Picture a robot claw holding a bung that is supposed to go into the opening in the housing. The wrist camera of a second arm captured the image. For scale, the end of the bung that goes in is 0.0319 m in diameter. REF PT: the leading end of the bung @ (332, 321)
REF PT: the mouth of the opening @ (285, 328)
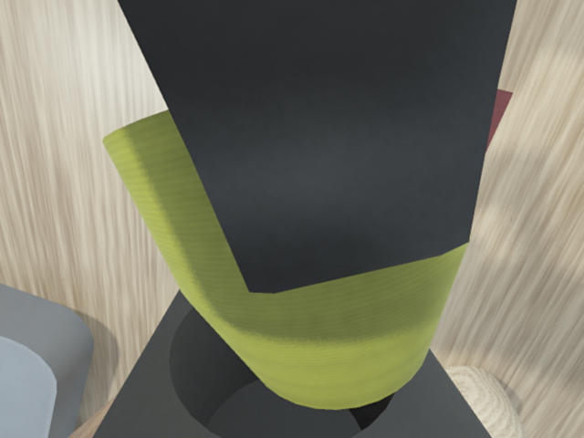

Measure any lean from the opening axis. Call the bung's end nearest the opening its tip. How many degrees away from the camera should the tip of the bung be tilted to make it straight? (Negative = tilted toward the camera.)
-2°

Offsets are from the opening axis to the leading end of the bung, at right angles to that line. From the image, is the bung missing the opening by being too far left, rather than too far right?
No

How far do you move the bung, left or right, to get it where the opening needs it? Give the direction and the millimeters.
6.6 mm left

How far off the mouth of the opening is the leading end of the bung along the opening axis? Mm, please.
3.1 mm

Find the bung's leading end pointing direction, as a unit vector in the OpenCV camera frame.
[0.23, 0.92, 0.32]

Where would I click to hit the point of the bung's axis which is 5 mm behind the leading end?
(325, 291)

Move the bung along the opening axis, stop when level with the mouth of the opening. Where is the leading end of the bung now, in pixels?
(330, 339)

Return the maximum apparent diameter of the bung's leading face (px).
181 px

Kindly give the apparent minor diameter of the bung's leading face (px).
134 px

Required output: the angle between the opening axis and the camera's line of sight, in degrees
48°

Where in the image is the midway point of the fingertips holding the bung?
(310, 193)

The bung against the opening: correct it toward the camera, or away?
away

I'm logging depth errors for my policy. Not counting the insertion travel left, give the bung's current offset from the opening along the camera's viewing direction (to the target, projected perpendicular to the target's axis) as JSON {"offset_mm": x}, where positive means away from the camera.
{"offset_mm": -1.3}

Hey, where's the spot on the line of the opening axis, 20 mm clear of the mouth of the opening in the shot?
(288, 199)
